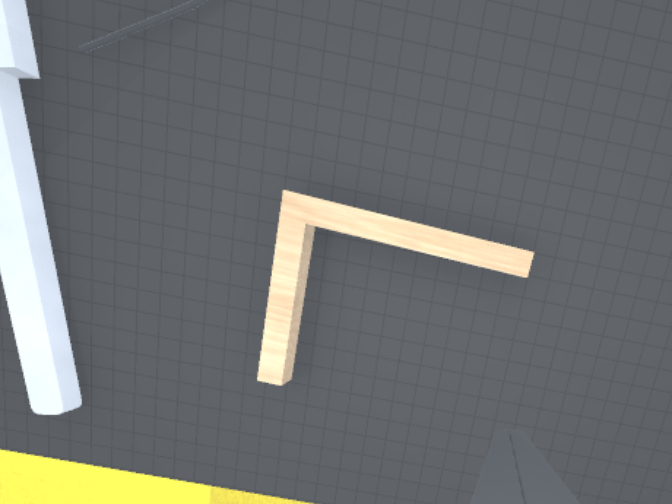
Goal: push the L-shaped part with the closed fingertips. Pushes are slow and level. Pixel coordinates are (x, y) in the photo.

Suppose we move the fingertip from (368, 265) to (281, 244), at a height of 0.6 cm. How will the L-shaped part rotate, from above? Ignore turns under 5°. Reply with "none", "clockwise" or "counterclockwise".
none
